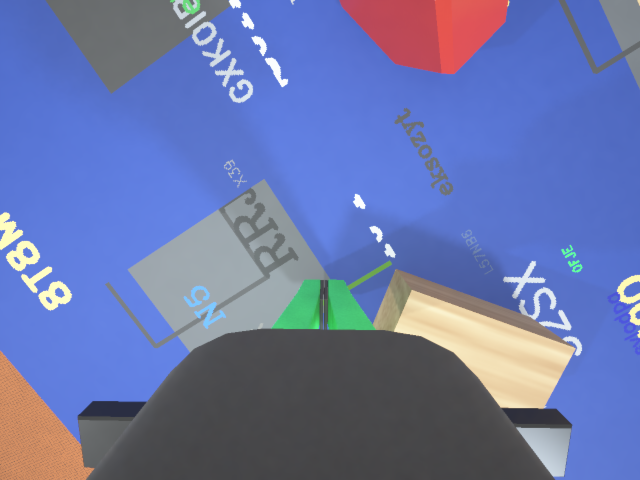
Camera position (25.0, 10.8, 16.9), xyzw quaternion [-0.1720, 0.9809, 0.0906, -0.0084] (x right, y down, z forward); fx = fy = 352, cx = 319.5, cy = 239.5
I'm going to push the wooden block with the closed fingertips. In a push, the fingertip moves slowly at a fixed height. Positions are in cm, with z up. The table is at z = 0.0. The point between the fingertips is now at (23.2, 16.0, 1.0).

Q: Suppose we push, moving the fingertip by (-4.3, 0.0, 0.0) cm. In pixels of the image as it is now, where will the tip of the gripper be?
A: (408, 324)

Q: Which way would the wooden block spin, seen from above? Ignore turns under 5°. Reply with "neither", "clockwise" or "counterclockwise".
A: neither

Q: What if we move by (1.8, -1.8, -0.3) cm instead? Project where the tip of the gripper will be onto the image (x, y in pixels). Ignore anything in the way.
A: (300, 244)

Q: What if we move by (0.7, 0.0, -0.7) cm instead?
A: (310, 284)

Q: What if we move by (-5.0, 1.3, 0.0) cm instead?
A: (412, 351)
